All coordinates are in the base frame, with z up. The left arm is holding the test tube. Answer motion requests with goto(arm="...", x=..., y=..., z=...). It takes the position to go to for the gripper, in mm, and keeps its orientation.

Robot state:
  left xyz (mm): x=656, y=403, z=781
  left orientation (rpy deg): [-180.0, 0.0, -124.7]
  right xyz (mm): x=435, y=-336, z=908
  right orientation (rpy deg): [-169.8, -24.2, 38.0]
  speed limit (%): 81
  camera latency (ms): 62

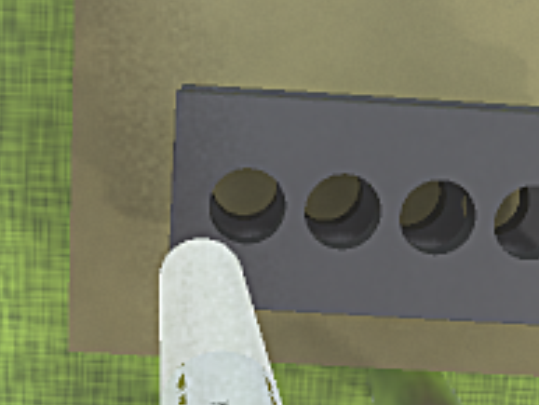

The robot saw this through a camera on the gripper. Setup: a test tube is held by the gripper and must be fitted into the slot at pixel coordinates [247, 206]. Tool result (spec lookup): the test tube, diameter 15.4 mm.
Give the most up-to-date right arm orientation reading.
[-169.8, -24.2, 38.0]
